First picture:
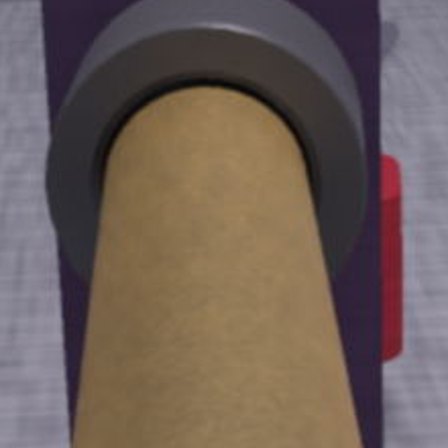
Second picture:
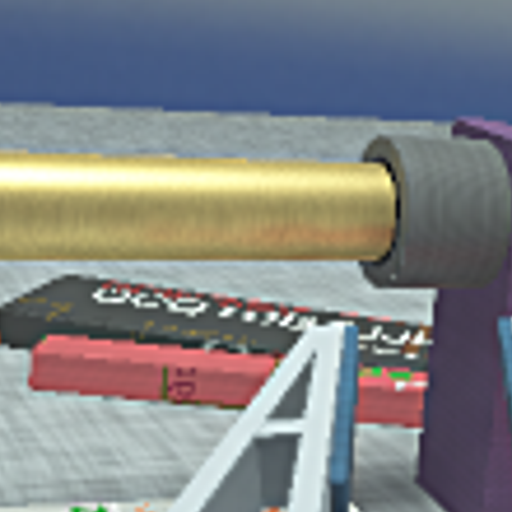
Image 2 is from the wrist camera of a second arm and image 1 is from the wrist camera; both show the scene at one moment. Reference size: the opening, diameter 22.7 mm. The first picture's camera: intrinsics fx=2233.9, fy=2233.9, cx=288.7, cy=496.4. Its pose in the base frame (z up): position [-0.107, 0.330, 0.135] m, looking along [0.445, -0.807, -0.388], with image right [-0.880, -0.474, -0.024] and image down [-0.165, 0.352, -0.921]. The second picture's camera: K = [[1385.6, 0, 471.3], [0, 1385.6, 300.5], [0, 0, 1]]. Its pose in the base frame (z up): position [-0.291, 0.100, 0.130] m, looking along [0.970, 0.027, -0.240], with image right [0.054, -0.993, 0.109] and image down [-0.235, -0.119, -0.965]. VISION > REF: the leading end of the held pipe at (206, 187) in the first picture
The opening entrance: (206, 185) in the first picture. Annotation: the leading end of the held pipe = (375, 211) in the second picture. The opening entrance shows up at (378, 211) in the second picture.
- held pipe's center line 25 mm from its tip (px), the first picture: (208, 255)
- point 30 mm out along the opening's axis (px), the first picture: (192, 269)
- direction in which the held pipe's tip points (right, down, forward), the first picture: [-0.04, -0.39, 0.92]
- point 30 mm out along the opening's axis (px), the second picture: (247, 208)
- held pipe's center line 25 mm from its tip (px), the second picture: (268, 210)
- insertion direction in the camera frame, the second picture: [0.90, 0.00, 0.43]
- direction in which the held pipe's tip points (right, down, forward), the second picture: [0.88, -0.02, 0.47]
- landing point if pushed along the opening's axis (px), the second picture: (378, 211)
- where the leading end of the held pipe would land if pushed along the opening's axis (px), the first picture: (206, 185)
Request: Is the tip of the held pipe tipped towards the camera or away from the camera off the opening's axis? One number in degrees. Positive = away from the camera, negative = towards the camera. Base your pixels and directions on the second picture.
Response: 3
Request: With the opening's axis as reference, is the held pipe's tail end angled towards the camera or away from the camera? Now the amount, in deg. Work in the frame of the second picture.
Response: 3 deg towards
